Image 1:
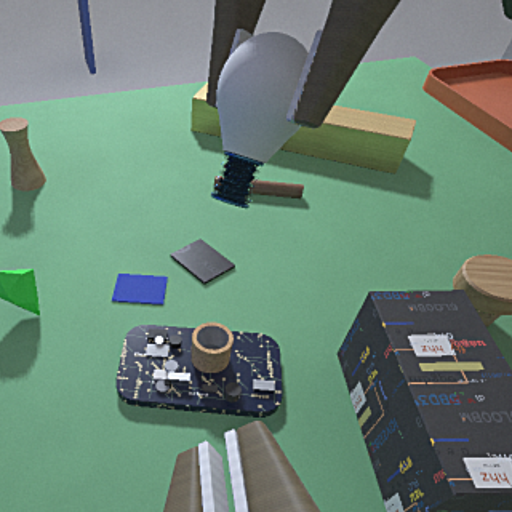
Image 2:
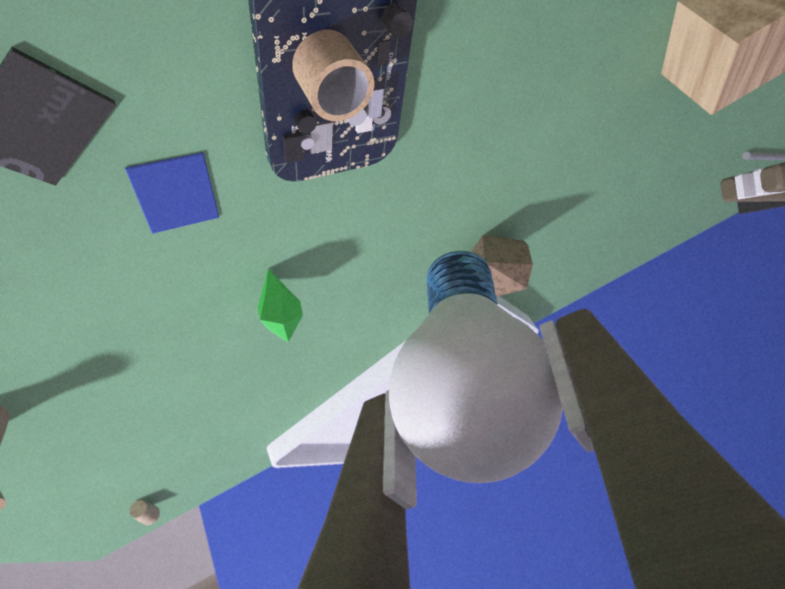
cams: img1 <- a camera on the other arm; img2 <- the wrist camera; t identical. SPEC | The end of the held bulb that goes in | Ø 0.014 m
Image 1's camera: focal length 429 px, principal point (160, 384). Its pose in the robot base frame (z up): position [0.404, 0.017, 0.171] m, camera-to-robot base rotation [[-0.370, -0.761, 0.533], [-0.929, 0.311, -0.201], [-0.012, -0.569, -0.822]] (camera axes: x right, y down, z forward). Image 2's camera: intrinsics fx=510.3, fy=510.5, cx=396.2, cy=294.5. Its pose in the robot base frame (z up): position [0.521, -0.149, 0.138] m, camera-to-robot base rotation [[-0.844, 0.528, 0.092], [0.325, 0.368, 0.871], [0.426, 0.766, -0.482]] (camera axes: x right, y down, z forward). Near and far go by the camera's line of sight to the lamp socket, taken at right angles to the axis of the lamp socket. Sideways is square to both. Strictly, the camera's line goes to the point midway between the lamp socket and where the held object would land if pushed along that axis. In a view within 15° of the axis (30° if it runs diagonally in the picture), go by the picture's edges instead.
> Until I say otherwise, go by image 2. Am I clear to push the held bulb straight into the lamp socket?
Not yet. Tilt the held bulb's back end 16° to the right and 26° away from the viewer, pivoting on its leading end. Shift the held bulb 0.8 mm to the right. Then slide it straight in.
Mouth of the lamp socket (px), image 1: (212, 337)
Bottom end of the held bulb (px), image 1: (229, 202)
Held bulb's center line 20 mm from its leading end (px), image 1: (251, 135)
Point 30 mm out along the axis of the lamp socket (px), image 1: (219, 288)
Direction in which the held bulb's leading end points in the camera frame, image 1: [-0.26, 0.84, 0.48]
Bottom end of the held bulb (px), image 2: (458, 274)
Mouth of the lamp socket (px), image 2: (343, 91)
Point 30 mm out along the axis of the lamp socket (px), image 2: (388, 160)
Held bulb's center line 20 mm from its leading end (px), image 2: (467, 343)
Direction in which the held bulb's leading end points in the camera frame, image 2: [0.01, -0.66, 0.75]
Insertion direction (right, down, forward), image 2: [-0.43, -0.77, 0.48]
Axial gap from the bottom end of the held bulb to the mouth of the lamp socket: 67.3 mm
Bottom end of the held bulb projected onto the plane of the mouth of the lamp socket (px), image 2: (340, 93)
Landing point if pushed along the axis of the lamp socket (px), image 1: (211, 336)
